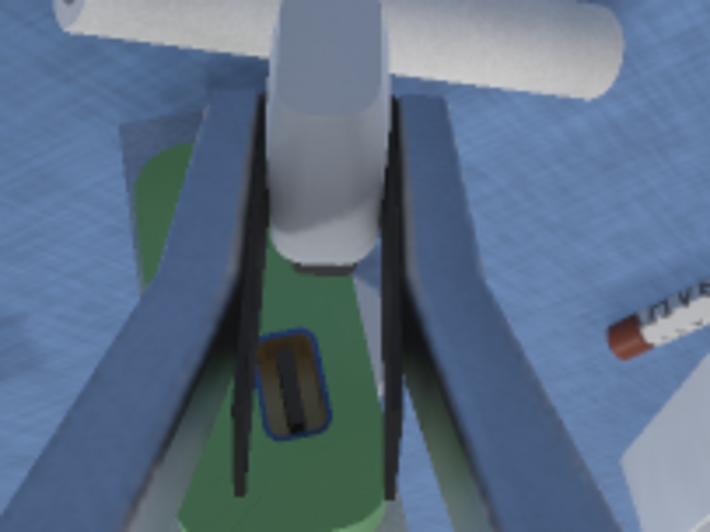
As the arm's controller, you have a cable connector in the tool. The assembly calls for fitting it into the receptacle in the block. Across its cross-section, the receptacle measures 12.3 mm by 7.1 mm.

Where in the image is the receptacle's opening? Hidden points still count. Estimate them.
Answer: [290, 383]
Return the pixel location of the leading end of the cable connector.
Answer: [325, 223]
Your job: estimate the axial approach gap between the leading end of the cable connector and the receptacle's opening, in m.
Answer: 0.034 m
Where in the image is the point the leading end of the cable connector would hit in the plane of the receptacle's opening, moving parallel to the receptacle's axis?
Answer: [321, 340]
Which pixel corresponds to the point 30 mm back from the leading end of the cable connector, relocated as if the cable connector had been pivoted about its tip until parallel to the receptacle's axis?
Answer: [330, 67]
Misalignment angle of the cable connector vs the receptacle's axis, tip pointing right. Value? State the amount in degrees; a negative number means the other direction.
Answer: 0
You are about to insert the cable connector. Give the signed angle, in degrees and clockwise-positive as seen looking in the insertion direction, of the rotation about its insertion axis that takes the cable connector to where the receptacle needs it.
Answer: -13°
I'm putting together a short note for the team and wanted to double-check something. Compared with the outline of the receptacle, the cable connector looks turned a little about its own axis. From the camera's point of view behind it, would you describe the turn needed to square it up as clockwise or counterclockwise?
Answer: Counterclockwise
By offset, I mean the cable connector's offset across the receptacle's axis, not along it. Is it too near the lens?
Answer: No
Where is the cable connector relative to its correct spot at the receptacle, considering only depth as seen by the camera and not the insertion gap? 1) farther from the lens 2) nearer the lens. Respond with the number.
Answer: 1
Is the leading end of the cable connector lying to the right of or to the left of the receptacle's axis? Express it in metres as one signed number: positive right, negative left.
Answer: 0.004
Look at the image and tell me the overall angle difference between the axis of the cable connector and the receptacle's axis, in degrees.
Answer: 0 deg
